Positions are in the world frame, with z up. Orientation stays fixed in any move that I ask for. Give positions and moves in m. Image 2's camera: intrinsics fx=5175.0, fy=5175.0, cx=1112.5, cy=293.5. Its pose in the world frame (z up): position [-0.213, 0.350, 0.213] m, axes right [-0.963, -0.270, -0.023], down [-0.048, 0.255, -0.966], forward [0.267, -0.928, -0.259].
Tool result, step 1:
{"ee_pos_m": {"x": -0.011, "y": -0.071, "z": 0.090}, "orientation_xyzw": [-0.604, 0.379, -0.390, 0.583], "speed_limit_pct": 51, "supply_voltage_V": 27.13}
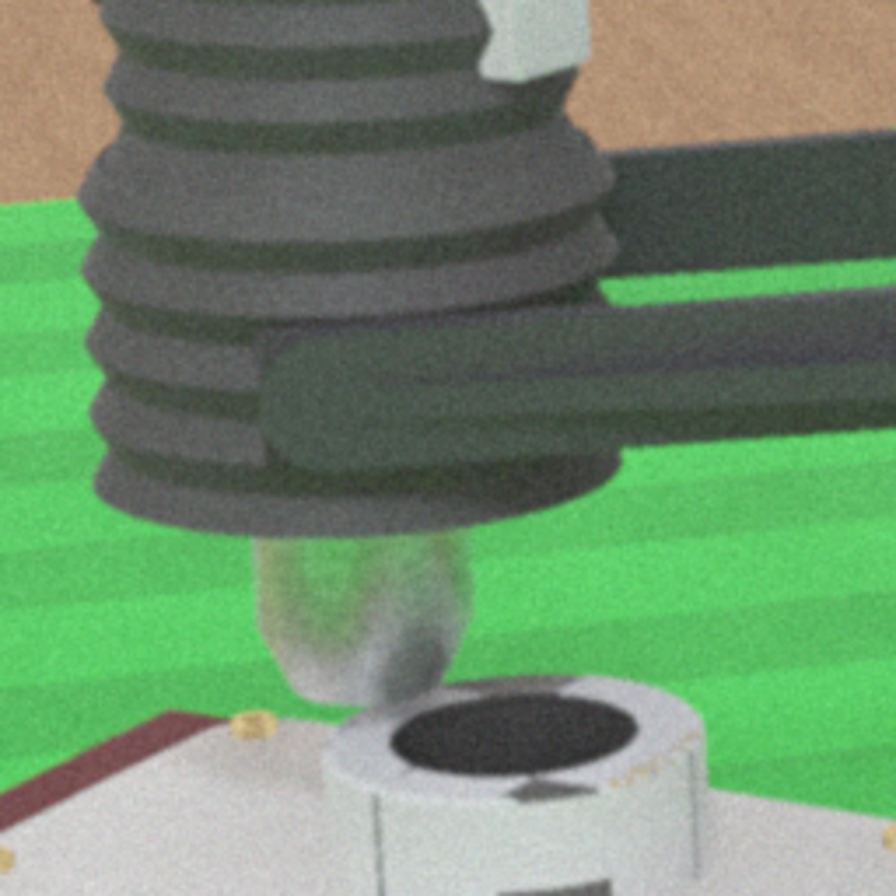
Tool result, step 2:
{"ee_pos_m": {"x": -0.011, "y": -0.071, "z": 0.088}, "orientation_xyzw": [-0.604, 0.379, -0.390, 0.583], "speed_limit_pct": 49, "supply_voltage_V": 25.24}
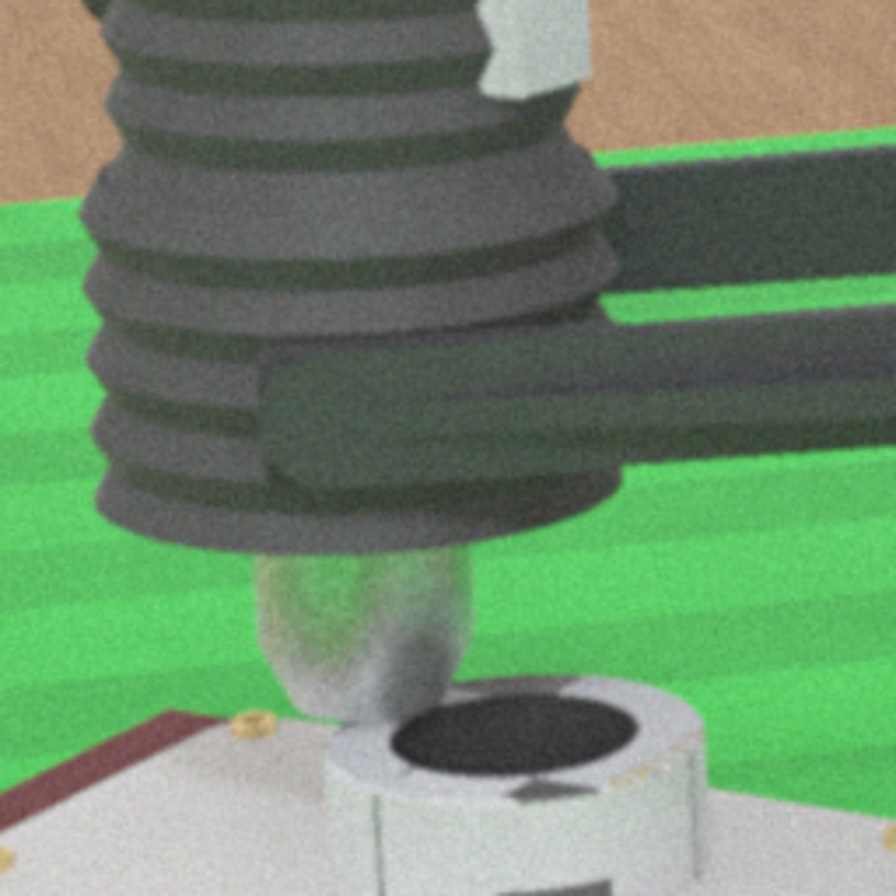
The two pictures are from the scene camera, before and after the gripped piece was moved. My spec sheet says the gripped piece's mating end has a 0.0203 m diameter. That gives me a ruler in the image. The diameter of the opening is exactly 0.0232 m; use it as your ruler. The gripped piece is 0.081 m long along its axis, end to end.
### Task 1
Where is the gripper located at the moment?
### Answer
{"x": -0.011, "y": -0.071, "z": 0.088}
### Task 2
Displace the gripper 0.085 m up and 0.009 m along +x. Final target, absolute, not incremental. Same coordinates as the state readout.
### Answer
{"x": -0.002, "y": -0.071, "z": 0.173}
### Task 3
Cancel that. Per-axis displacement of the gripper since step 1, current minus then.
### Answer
{"x": 0.000, "y": 0.000, "z": -0.002}
